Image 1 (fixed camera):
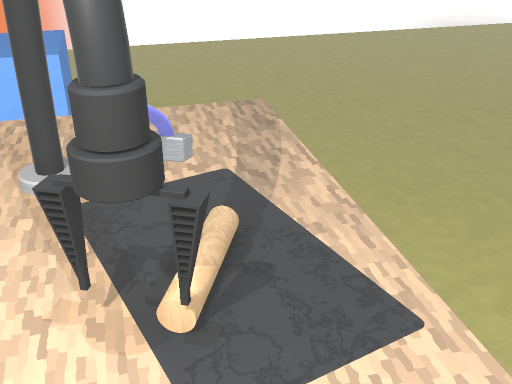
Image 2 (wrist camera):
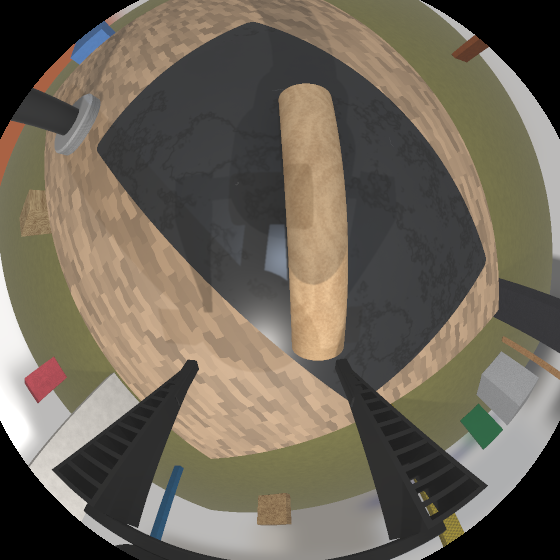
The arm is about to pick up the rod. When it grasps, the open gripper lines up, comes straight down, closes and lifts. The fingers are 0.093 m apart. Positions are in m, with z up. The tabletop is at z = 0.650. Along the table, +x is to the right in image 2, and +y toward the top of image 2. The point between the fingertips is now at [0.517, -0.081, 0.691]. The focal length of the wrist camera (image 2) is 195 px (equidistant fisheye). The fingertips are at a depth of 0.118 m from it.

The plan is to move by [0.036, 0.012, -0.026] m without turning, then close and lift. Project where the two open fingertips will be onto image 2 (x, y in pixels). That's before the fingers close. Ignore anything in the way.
[252, 334] and [370, 328]

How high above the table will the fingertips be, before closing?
0.015 m

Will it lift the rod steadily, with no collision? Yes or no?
Yes
